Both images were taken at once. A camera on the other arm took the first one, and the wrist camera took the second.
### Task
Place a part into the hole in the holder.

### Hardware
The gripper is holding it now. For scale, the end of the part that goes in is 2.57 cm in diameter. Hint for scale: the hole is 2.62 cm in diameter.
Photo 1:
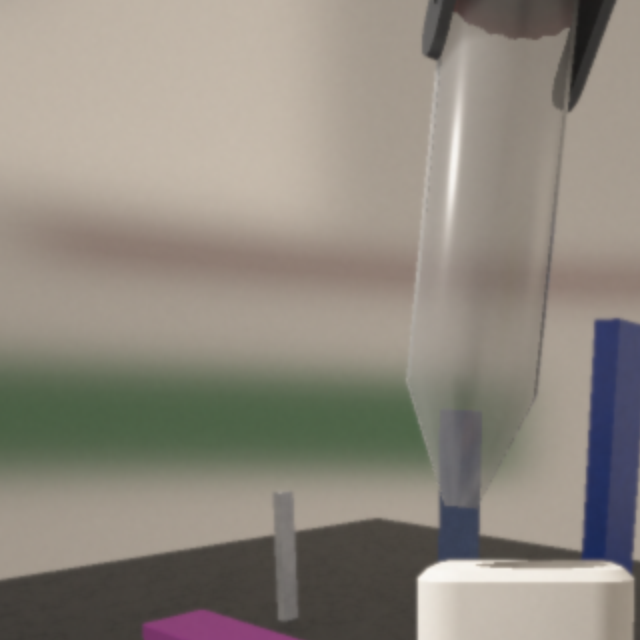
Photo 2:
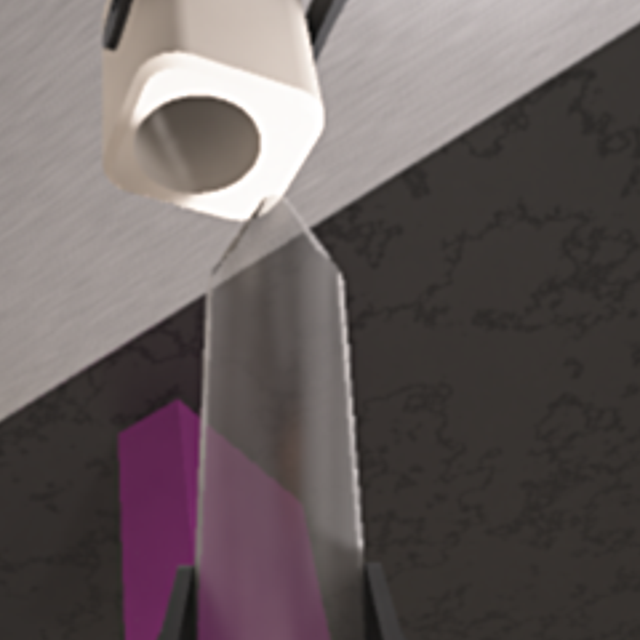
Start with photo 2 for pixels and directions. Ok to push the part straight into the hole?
No. Tilt the part's rear end 5° to the right and 4° away from the viewer, pivoting on its tip. Move the part 14.1 mm to the left and 7.6 mm toward the viewer. Then slide it straight in.
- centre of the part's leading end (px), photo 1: (460, 506)
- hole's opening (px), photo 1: (541, 564)
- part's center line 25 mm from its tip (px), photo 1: (473, 379)
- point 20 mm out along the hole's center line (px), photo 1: (541, 463)
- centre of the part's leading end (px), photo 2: (273, 206)
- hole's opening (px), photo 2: (198, 147)
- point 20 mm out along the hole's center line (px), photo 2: (203, 218)
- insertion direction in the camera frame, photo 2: [-0.10, -0.83, 0.55]
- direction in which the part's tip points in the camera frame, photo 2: [-0.01, -0.80, 0.60]
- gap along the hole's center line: 11.5 mm
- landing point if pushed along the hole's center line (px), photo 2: (268, 167)
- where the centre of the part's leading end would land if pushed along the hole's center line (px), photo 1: (460, 564)
